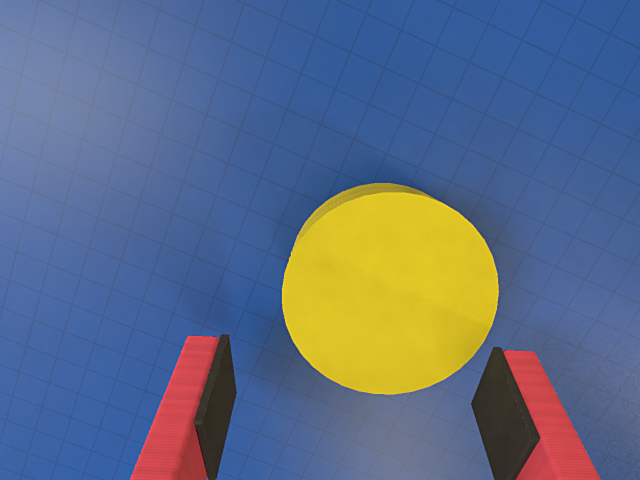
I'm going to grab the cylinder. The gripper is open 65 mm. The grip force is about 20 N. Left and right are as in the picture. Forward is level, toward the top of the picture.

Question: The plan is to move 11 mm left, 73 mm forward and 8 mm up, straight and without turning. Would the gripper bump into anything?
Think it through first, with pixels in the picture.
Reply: Path of the gripper's tip: (356, 370) to (313, 64)
Height above the table: 17 mm to 26 mm
After 9 mm, a finger hits the cylinder at (487, 333).
Answer: Yes.

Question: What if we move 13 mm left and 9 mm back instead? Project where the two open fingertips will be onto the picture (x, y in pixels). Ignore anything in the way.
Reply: (188, 392) and (429, 404)

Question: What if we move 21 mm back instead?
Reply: (237, 432) and (473, 444)
